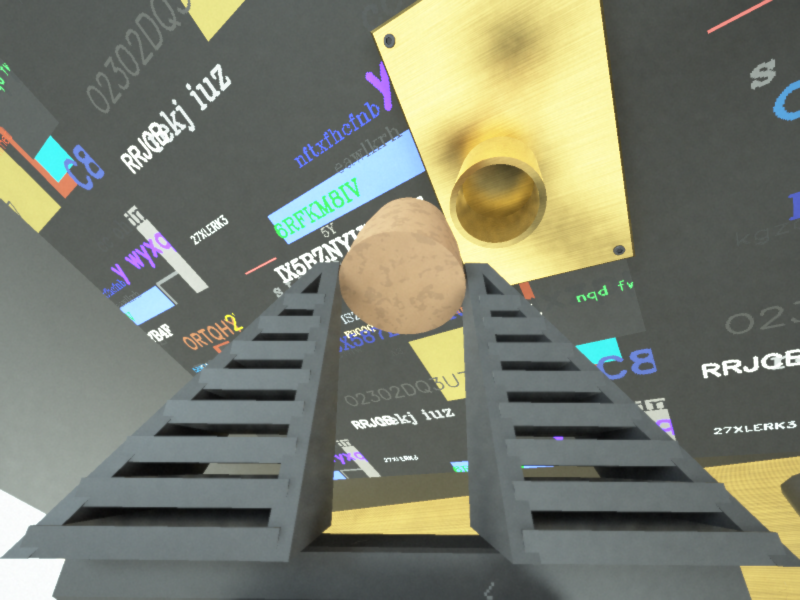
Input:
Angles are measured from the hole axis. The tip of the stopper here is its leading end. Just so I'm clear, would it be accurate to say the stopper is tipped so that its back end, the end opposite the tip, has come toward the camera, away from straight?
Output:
No

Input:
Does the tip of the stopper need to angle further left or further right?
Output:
Further right

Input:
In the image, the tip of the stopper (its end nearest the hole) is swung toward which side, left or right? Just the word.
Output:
left

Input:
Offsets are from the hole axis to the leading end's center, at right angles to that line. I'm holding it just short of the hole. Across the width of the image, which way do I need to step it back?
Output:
To the right.
